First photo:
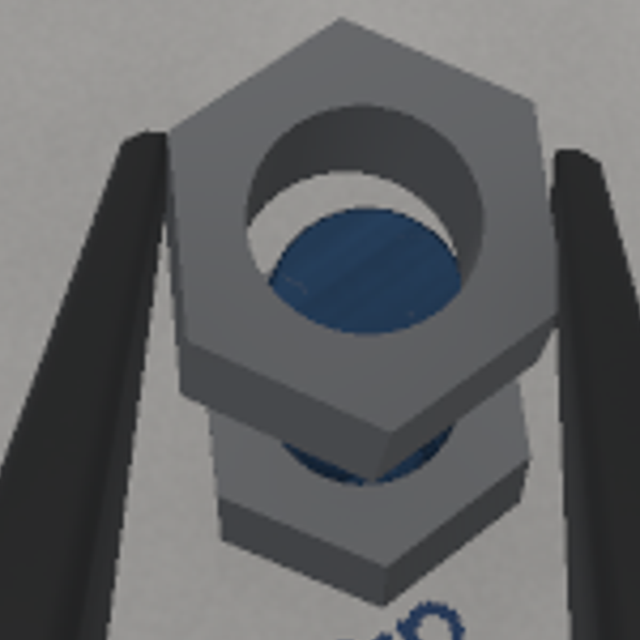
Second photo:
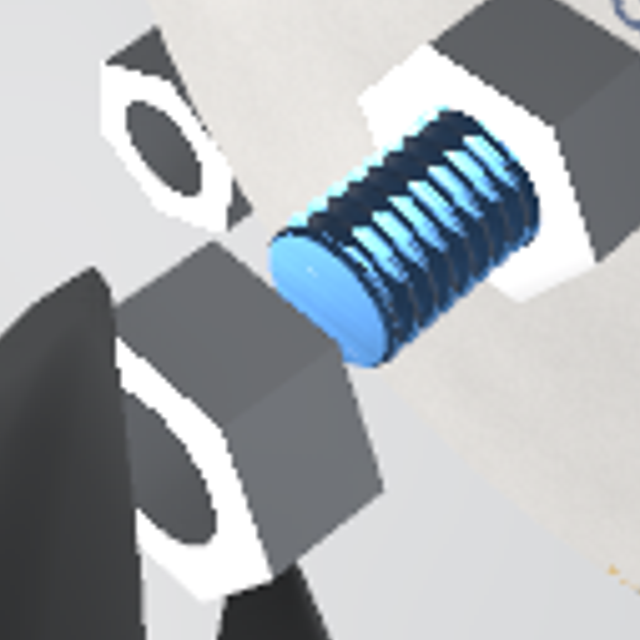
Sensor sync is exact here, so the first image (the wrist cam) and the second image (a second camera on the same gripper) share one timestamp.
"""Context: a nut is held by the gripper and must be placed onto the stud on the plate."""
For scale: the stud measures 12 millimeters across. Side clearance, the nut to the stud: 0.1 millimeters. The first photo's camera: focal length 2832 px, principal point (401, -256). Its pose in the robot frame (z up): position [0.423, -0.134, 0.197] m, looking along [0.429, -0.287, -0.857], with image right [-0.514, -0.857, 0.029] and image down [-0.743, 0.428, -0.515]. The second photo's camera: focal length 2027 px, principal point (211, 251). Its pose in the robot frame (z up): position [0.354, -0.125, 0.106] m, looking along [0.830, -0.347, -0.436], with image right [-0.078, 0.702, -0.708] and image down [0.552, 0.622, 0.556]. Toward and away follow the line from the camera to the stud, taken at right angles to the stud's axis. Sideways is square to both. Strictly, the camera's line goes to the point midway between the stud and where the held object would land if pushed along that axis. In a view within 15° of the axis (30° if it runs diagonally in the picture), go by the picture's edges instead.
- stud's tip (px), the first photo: (367, 300)
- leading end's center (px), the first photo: (348, 279)
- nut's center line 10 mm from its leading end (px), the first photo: (365, 218)
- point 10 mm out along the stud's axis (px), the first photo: (371, 235)
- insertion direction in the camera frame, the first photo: [-0.03, 0.52, 0.86]
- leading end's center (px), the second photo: (265, 382)
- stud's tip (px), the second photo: (326, 301)
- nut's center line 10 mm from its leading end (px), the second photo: (152, 464)
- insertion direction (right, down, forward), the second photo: [0.71, -0.56, 0.44]
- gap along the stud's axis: 8.0 mm
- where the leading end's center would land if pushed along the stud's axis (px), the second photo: (348, 312)
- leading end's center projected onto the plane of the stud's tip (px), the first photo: (346, 329)

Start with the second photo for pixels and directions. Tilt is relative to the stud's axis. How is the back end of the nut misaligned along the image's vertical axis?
Tilted up

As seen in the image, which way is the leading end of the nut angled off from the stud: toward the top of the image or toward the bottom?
bottom

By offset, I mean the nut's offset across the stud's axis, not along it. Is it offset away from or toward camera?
Toward

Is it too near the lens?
Yes

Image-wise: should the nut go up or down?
Up
